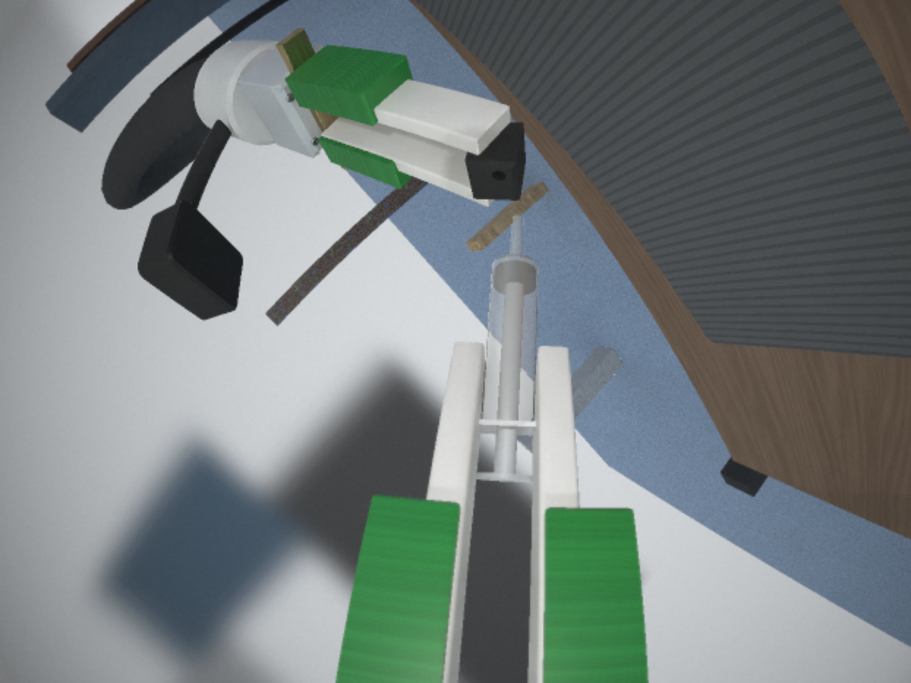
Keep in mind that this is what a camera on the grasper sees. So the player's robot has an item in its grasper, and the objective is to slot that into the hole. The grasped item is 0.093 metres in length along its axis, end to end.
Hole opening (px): (499, 175)
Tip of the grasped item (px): (518, 218)
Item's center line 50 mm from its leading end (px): (511, 344)
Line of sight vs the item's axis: 52.8 deg
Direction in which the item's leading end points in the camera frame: [0.05, -0.94, 0.33]
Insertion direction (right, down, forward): [0.13, -0.94, 0.32]

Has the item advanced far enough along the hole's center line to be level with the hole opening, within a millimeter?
No
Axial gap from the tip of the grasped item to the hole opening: 16.5 mm
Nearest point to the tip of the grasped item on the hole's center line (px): (493, 208)

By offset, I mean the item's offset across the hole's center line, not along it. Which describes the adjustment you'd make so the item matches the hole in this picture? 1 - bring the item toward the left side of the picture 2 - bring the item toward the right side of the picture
1

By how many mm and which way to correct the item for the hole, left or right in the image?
9.6 mm left

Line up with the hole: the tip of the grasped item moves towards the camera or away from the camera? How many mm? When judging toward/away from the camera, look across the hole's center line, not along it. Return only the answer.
Towards, 3.3 mm

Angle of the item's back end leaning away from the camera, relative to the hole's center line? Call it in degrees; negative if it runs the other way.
-0.9
